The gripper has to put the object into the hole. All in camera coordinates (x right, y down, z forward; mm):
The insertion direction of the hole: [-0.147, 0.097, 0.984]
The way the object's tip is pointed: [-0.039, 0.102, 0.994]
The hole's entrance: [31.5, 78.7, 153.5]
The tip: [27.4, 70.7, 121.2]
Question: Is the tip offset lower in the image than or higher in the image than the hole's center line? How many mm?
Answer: Higher, 4.8 mm

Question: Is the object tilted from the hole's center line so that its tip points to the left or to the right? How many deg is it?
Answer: Right, 6°

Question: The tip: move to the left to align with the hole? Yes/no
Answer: No
